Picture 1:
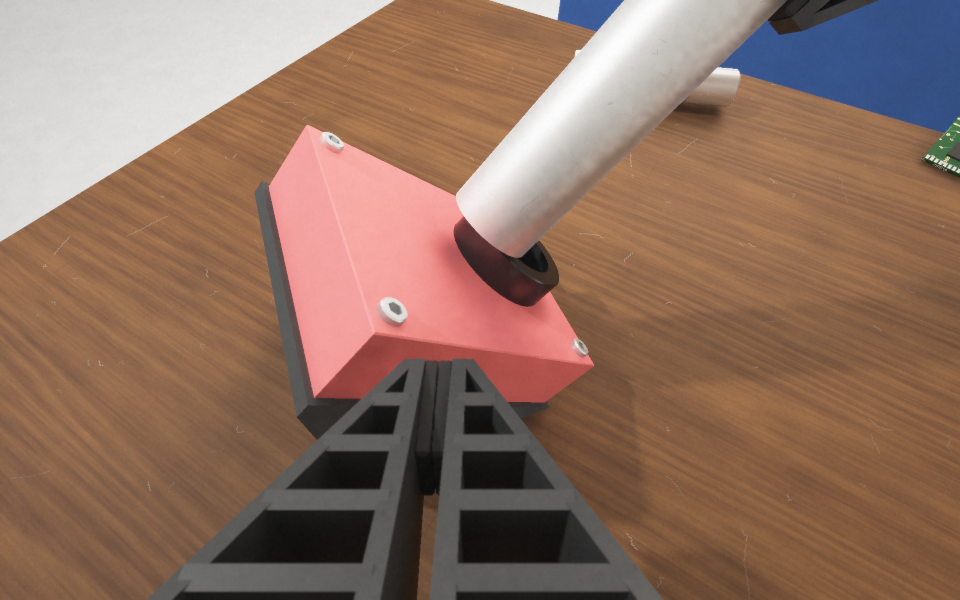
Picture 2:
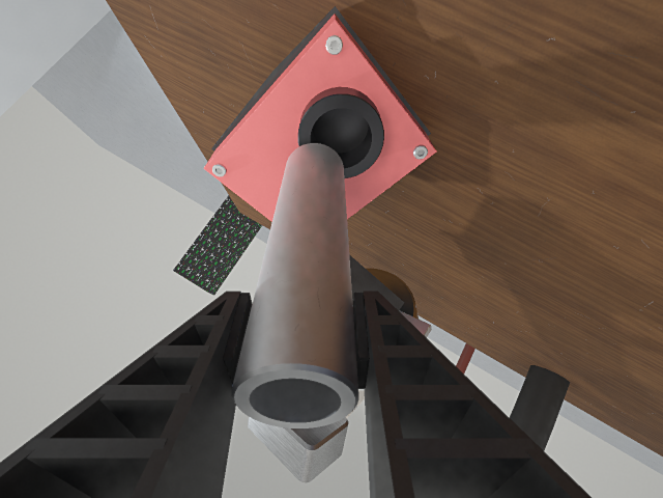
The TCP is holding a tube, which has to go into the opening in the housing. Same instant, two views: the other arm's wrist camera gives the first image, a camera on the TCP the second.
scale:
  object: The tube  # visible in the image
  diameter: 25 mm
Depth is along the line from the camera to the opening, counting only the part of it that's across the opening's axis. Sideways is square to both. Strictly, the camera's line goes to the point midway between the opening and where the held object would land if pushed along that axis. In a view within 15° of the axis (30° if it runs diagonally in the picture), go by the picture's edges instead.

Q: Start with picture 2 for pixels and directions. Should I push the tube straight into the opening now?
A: Not yet. Shift the tube 1.07 cm right and 1.31 cm to the near side. Then push it straight in.
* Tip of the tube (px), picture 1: [490, 223]
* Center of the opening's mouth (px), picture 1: [519, 241]
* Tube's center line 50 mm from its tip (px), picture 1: [634, 73]
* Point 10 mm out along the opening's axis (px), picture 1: [542, 218]
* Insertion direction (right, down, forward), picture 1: [-0.65, 0.62, 0.44]
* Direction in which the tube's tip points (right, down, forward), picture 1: [-0.65, 0.63, 0.43]
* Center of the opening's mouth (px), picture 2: [341, 140]
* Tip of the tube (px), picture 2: [314, 171]
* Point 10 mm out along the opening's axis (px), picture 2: [341, 150]
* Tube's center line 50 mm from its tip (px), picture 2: [308, 243]
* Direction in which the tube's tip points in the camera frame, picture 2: [0.00, -0.63, 0.78]
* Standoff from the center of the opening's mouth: 0.23 cm
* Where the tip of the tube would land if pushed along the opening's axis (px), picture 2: [315, 169]
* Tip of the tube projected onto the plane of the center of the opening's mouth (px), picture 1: [485, 229]
